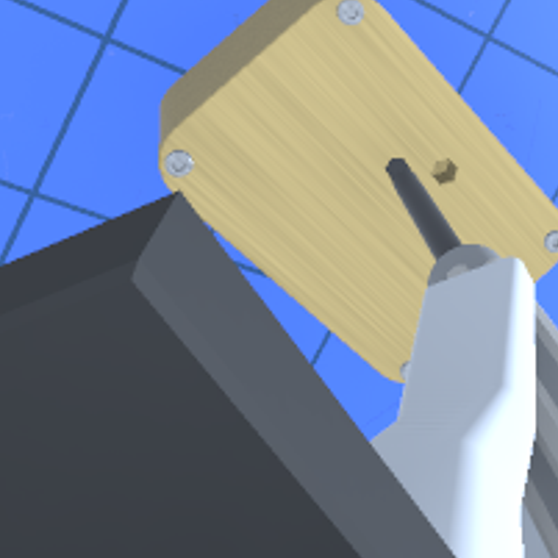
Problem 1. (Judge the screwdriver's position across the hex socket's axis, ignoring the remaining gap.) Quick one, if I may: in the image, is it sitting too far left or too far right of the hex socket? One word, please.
left
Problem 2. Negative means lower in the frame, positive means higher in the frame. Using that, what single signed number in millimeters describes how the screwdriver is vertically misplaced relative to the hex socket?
+2.9 mm
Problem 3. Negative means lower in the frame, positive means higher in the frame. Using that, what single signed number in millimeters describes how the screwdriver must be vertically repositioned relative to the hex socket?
-2.9 mm
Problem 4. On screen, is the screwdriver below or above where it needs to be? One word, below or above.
above
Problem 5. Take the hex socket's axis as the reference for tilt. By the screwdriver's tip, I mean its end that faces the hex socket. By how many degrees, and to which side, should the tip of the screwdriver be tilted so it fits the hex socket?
3° to the left
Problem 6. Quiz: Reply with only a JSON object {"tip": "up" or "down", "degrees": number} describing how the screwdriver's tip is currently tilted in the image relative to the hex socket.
{"tip": "down", "degrees": 4}
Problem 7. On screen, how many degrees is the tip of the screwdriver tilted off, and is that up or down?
4°, down
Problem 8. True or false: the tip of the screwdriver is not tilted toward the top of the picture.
True
